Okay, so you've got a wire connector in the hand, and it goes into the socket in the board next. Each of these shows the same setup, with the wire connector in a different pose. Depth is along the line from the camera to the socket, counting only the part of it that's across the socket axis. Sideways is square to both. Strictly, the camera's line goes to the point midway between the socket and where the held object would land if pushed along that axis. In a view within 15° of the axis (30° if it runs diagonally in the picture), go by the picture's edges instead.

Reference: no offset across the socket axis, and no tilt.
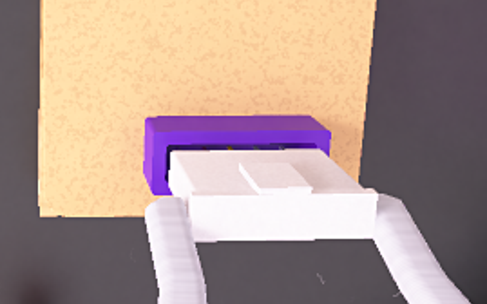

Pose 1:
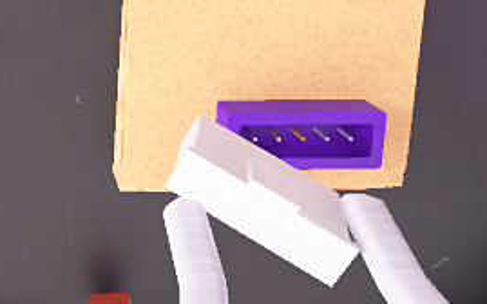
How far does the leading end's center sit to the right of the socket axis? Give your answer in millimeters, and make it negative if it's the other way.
-19.1
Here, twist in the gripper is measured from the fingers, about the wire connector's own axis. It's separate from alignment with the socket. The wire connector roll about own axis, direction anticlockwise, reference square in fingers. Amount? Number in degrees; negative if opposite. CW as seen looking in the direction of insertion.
-26.3
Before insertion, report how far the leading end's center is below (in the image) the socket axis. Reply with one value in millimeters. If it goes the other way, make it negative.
-2.5
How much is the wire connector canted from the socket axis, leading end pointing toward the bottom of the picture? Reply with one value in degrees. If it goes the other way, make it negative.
-1.2
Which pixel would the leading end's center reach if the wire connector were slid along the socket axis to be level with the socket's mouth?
[229, 133]
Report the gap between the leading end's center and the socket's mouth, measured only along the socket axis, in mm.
20.2

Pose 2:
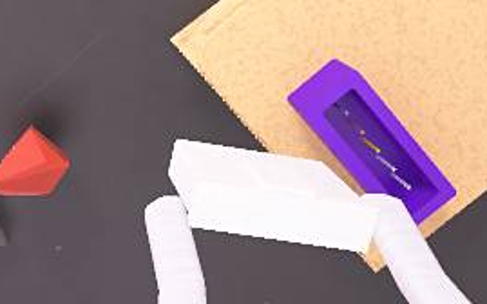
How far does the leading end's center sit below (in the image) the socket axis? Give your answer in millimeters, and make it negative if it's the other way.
22.6
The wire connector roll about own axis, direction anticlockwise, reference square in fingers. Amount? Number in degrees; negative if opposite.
-9.9
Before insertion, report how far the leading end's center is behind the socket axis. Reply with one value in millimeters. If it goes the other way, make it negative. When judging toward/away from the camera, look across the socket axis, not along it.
-21.4
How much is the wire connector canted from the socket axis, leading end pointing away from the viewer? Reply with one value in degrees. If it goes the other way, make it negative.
0.2
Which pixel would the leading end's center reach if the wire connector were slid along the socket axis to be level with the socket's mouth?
[242, 163]
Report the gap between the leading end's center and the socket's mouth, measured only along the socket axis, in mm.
2.4

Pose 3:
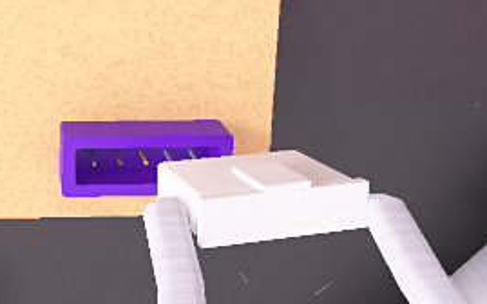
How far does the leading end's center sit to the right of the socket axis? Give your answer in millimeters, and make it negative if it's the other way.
14.4
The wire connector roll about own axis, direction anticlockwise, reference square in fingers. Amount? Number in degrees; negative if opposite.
0.5
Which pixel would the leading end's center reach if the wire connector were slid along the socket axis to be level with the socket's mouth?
[214, 155]
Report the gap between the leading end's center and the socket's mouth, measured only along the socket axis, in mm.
10.4

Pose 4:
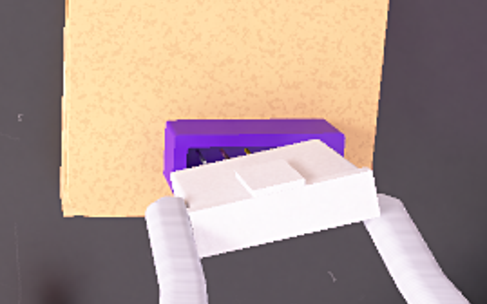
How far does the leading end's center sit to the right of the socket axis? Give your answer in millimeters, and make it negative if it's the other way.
-5.4
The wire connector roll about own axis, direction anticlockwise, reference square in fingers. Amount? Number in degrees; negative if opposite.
13.2
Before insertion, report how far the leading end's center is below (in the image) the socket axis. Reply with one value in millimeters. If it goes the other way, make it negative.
-1.7
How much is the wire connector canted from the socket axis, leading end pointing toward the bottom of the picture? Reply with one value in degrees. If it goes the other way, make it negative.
4.7
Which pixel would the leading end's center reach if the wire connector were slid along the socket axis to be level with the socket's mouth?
[235, 158]
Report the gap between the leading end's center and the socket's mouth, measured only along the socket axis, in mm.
8.3

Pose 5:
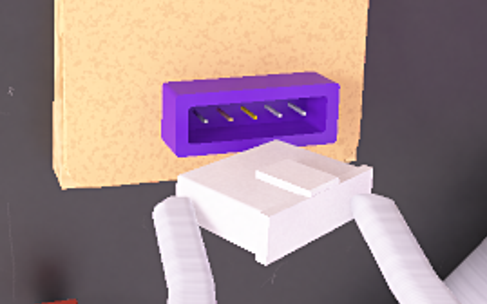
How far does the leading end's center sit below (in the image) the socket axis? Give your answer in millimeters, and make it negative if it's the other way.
13.3
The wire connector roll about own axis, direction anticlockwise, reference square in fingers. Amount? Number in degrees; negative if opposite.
0.3
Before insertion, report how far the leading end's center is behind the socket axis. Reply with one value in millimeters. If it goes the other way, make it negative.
-3.5
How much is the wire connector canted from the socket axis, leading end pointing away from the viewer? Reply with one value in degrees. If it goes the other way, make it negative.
-21.4
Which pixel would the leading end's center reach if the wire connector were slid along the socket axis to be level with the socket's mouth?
[209, 154]
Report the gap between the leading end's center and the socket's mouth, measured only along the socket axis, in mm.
10.9

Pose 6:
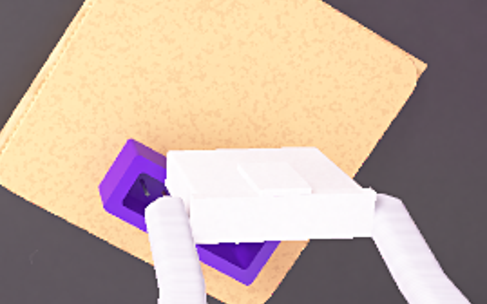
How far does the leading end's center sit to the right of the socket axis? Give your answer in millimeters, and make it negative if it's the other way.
15.0
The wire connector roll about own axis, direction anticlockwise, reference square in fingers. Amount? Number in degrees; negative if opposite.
-0.1
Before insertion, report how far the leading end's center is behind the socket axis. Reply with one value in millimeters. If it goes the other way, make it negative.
-6.5
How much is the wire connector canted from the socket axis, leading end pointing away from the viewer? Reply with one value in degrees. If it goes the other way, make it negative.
-2.4
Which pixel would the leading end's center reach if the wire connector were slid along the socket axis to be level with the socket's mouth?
[238, 163]
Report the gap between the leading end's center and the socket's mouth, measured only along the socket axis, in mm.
1.8

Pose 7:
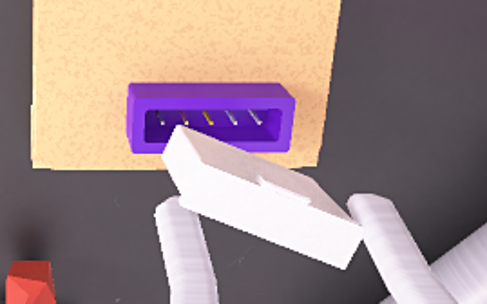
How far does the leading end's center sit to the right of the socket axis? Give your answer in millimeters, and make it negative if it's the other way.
0.0
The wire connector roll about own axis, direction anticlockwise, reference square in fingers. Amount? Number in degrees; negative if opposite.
-23.0
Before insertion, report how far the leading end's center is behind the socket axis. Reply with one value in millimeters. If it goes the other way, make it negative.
0.1
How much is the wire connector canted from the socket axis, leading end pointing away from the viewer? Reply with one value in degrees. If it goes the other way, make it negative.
4.6
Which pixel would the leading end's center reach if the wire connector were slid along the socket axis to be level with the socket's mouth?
[212, 126]
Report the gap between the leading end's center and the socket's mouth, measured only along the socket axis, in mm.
20.0
